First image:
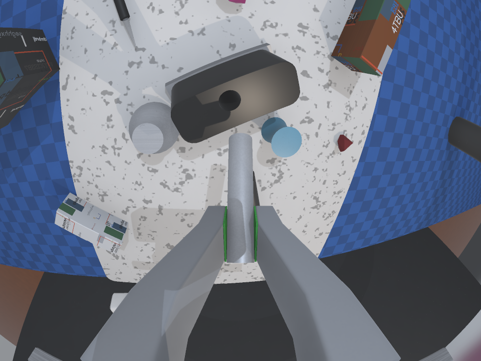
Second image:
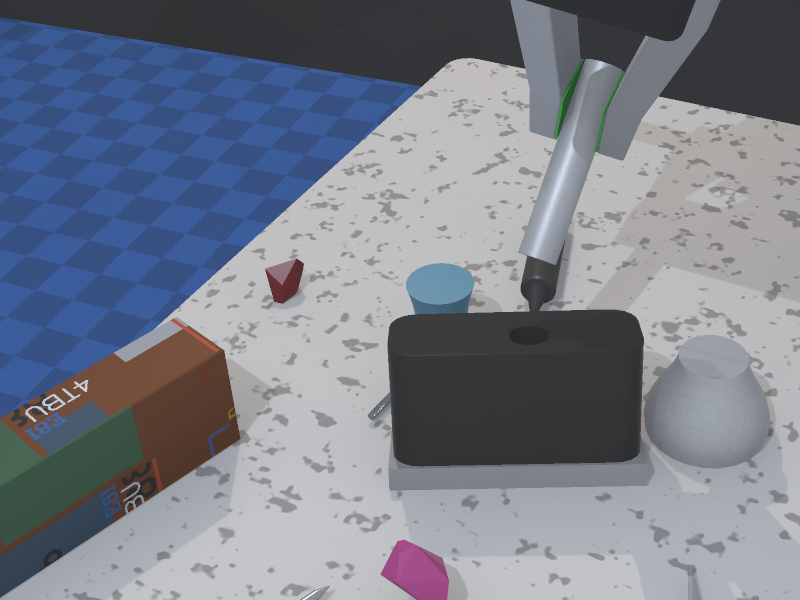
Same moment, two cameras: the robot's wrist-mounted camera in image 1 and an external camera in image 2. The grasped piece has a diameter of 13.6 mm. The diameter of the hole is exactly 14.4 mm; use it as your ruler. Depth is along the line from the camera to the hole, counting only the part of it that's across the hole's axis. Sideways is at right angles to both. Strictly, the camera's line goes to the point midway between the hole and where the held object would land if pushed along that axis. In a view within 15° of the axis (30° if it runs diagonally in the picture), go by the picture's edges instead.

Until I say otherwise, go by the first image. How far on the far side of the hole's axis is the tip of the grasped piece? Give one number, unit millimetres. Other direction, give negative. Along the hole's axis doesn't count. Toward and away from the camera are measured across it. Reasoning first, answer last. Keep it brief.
The first image: tip at [240, 139], hole at [229, 100]
The second image: tip at [536, 258], hole at [528, 335]
Let g be the gap along the axis, d the offset away from the first image's camera, and s the offset to the right in the first image
s ≈ -5.2 mm
In the first image it looks 22.5 mm out along the axis: 0.43 g + 0.9 d + 0.04 s = 22.5
In the second image it looks 26.2 mm out along the axis: 0.9 g + 0.43 d - 0.06 s = 26.2
Solving: g = 21.7 mm, d = 14.9 mm
Answer: +14.9
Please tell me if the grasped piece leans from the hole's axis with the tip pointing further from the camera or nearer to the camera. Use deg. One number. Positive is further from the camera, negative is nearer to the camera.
-20
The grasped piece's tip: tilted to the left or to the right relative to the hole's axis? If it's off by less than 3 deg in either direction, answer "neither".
right
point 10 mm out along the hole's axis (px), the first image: [233, 107]
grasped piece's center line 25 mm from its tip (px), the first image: [240, 179]
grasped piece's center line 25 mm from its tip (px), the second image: [561, 189]
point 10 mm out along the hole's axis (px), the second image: [528, 308]
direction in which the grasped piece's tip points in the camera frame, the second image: [-0.33, 0.94, 0.05]
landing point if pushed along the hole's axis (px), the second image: [537, 316]
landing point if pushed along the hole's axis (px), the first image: [232, 122]
